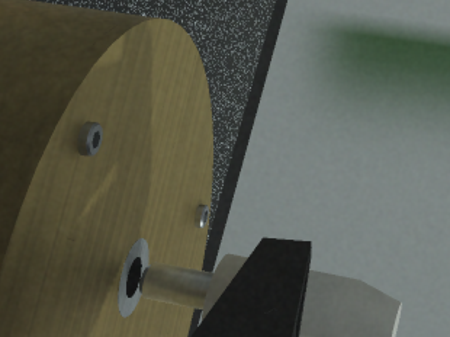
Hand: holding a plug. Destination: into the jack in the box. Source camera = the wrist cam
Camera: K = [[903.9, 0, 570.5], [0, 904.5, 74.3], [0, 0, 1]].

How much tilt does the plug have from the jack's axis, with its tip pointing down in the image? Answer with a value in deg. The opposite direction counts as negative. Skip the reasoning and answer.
-5
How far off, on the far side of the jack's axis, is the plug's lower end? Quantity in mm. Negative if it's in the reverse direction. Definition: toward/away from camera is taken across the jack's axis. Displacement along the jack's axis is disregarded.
-0.2
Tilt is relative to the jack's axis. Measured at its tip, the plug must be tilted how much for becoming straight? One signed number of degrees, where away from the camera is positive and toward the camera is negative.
-2°
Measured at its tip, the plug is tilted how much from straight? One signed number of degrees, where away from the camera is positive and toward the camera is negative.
+2°
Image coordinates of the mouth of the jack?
(133, 277)
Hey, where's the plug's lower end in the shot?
(144, 278)
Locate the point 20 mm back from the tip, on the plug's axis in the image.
(277, 304)
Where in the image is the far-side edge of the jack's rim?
(140, 278)
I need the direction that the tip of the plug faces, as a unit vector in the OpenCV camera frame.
[-0.98, -0.21, -0.06]
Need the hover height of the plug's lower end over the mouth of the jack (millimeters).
1.7 mm
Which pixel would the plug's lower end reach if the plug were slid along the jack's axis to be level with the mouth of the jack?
(133, 277)
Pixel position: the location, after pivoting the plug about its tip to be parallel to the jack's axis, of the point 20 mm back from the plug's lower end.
(280, 293)
